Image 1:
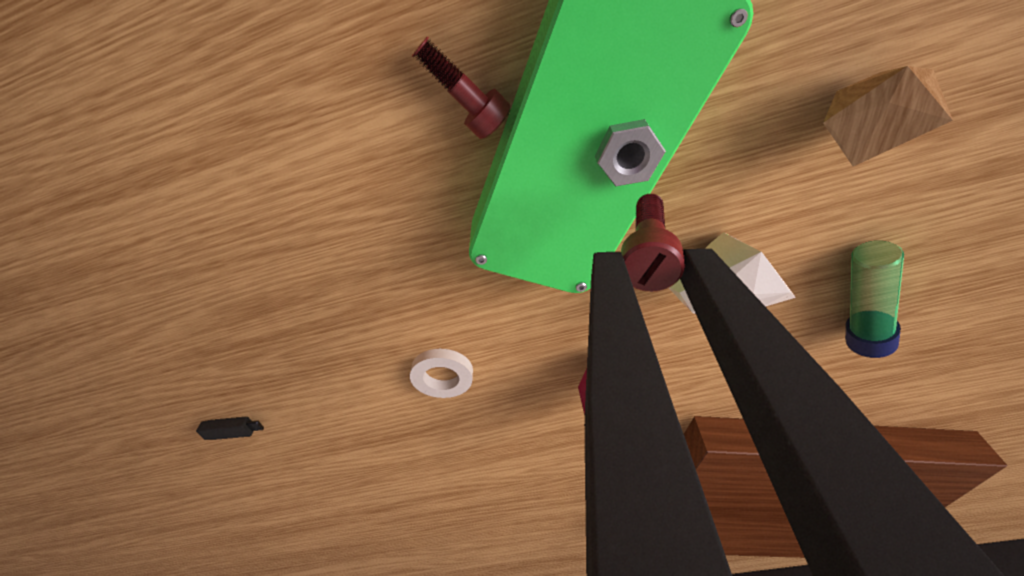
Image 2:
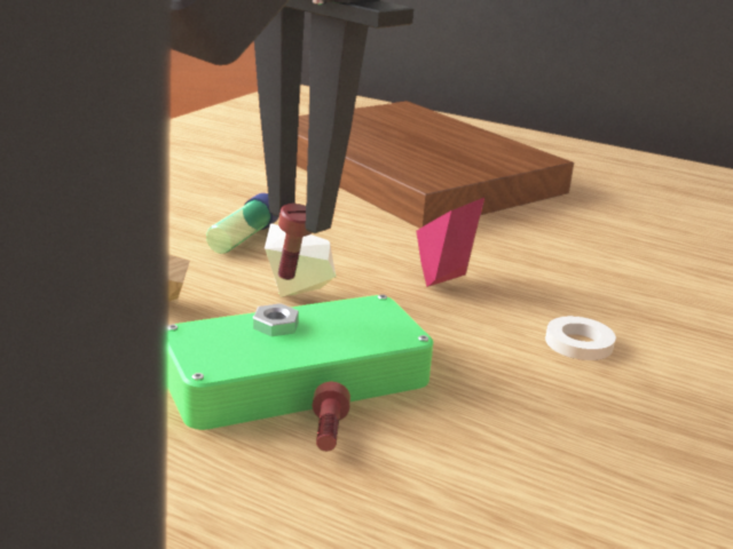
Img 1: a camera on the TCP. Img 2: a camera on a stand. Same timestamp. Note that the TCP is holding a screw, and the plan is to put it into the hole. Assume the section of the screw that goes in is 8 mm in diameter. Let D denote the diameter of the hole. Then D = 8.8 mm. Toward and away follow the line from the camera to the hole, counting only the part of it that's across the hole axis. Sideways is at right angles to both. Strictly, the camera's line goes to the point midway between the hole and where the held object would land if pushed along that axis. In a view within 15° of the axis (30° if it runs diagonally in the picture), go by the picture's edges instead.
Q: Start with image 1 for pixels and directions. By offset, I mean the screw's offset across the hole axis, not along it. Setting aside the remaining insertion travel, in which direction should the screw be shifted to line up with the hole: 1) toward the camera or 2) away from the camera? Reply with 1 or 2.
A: 1

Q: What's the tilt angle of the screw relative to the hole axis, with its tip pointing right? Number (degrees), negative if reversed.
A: 11

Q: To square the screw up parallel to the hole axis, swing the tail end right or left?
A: right

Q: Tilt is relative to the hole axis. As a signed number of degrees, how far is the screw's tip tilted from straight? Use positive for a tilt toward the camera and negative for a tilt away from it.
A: -7°

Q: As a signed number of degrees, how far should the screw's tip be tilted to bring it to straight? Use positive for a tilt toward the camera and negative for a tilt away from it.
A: +7°

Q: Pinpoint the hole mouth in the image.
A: (631, 158)

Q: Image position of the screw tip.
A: (649, 204)

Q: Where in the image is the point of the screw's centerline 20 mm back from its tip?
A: (650, 241)

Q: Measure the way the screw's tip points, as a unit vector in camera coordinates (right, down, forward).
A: [0.21, -0.62, 0.75]

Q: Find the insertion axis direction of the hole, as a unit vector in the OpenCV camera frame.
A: [-0.01, -0.64, 0.77]

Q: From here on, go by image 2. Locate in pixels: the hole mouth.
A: (276, 313)

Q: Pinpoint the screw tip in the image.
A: (286, 275)

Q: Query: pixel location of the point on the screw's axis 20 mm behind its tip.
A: (293, 237)

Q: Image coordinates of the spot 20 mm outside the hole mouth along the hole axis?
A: (277, 272)

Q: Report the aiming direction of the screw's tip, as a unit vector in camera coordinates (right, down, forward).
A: [-0.21, 0.80, 0.56]

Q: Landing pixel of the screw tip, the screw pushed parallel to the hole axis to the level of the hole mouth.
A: (285, 305)

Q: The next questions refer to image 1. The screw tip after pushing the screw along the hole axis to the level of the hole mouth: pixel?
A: (638, 181)

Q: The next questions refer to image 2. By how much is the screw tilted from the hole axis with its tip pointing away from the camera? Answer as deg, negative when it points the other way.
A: 10

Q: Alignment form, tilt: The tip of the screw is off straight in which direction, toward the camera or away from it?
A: The tip is off straight by 10° away from the camera.

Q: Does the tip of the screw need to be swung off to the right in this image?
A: Yes.

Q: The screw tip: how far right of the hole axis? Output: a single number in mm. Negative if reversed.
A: 3.8
